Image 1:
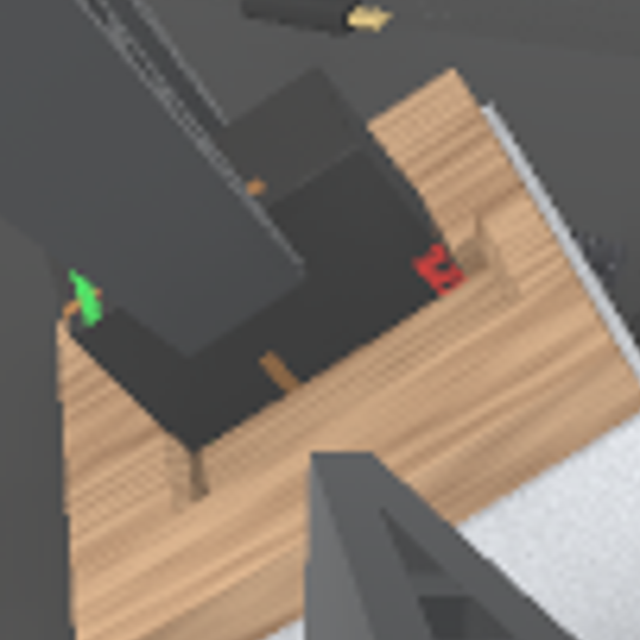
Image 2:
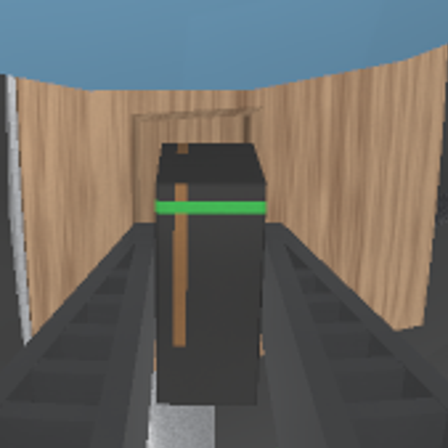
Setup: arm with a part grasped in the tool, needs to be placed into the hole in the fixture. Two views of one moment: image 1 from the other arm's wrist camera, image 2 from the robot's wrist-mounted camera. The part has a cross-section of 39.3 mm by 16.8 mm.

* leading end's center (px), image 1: (310, 326)
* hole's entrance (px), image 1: (330, 358)
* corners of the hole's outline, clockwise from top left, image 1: (172, 408), (466, 223), (504, 300), (186, 498)
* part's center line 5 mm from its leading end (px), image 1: (289, 304)
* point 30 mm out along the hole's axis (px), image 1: (194, 177)
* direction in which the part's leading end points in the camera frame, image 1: [0.56, 0.63, 0.54]
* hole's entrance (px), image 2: (198, 231)
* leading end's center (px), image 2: (205, 242)
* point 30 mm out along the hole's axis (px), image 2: (251, 296)
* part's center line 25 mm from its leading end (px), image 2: (208, 298)
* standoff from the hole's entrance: 5.2 mm
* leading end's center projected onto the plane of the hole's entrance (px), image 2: (198, 233)
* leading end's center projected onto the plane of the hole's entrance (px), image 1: (332, 356)
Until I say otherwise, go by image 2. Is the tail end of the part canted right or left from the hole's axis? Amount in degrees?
left, 16 deg
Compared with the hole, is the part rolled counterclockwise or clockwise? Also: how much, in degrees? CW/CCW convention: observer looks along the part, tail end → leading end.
clockwise, 1 deg
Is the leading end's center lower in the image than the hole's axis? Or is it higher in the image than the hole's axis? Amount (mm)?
lower, 0.3 mm
